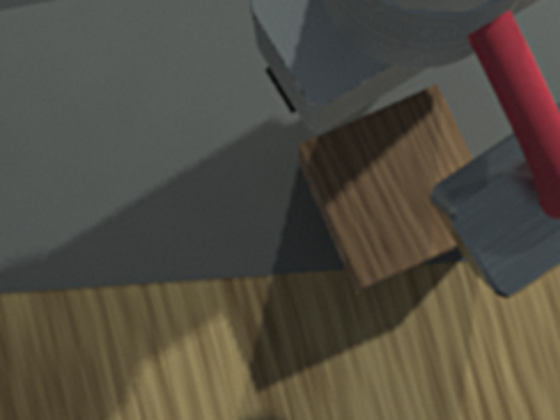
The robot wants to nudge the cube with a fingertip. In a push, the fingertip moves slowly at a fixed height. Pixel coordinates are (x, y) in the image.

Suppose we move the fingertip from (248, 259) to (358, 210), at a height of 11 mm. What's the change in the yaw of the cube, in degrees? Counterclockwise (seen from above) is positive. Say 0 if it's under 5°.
0
